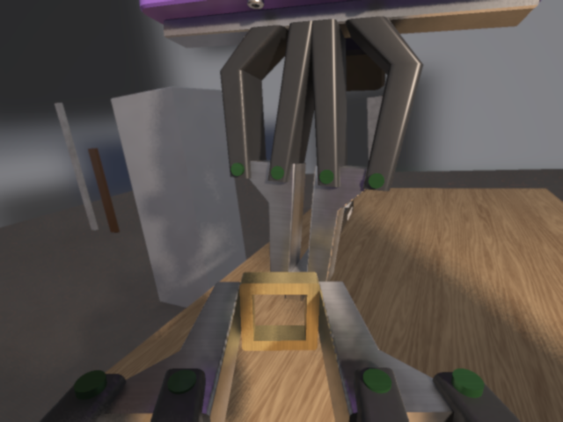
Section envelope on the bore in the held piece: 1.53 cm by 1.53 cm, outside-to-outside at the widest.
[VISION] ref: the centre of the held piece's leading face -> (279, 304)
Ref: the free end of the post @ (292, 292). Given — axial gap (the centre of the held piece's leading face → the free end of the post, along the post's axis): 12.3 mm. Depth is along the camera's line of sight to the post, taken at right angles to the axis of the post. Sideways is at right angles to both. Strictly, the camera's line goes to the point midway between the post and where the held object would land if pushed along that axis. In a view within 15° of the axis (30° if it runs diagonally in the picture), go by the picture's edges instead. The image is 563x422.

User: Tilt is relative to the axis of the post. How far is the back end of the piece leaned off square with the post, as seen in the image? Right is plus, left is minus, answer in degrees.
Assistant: 18°
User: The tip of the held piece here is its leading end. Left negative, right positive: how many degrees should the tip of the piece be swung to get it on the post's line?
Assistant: 18°
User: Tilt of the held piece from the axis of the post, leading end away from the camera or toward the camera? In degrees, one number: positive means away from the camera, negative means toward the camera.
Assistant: 10
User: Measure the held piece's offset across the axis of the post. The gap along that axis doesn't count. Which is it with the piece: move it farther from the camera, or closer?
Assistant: Move it farther from the camera, 2.7 mm.
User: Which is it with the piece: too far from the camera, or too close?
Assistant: Too close to the camera, 2.7 mm.
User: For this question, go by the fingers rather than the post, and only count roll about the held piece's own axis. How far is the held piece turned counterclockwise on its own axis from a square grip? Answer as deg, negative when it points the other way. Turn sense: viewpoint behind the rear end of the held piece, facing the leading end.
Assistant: 0
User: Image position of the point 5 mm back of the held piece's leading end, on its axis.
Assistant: (279, 313)
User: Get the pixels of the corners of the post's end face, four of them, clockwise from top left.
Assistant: (285, 284), (300, 287), (300, 301), (285, 298)
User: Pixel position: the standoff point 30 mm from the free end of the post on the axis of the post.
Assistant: (256, 352)
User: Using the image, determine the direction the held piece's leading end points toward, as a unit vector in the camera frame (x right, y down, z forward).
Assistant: [-0.01, -0.28, 0.96]
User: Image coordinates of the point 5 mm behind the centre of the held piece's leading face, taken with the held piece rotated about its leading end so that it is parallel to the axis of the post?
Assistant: (273, 313)
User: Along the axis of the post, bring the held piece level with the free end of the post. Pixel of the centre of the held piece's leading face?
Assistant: (292, 284)
